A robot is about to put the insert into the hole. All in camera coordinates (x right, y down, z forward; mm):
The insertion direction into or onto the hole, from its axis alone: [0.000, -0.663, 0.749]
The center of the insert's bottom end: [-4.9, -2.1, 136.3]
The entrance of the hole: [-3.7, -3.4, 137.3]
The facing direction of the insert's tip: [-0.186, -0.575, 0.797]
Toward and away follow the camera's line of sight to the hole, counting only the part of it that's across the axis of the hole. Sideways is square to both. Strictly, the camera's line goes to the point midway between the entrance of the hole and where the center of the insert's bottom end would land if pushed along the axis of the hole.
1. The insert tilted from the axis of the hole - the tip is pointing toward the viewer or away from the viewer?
away
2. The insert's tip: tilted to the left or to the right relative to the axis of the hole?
left
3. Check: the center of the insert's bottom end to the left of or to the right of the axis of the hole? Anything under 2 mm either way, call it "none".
none
